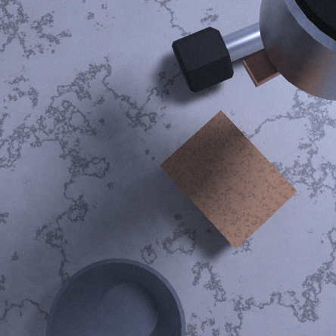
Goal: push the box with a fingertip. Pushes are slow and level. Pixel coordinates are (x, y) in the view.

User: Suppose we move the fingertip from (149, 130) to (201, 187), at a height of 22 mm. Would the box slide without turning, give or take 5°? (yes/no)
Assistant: no
